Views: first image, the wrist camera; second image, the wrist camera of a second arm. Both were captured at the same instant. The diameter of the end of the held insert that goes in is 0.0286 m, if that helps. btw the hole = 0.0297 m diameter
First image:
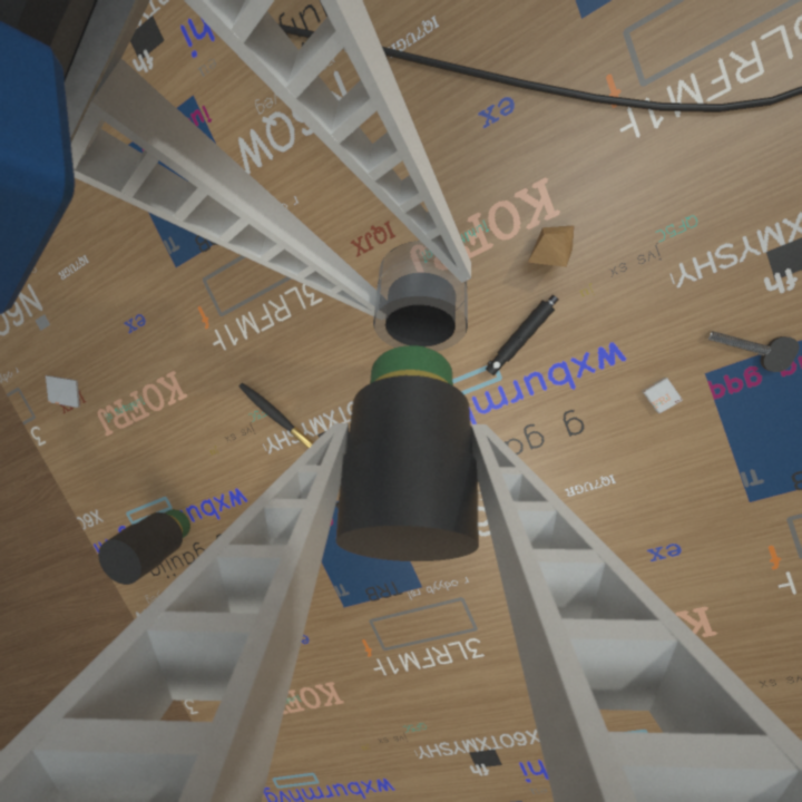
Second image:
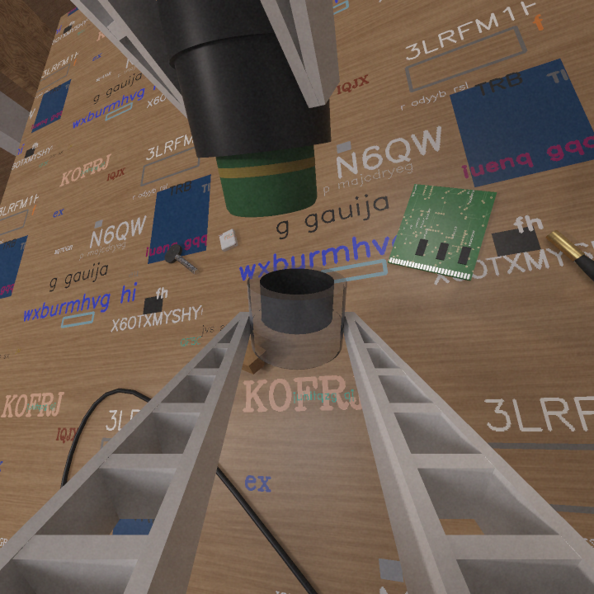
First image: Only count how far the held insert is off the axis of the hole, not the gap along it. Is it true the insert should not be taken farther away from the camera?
No
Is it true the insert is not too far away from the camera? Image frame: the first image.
Yes
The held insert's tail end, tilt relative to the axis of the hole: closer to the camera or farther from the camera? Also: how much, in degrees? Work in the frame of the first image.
Closer, 8°
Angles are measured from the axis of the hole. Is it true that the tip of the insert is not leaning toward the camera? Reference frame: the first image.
Yes
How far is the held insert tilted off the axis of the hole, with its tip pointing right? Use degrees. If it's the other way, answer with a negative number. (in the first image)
-1
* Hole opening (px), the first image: (420,327)
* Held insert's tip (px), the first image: (411,371)
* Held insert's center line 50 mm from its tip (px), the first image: (407,510)
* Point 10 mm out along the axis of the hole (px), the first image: (419,347)
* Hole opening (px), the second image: (297,280)
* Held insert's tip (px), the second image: (272,205)
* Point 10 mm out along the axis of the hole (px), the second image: (297,255)
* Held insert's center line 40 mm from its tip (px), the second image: (250,44)
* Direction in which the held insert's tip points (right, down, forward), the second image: [0.10, 0.87, 0.48]
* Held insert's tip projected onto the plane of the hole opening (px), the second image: (275,293)
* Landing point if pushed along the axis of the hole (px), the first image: (415,303)
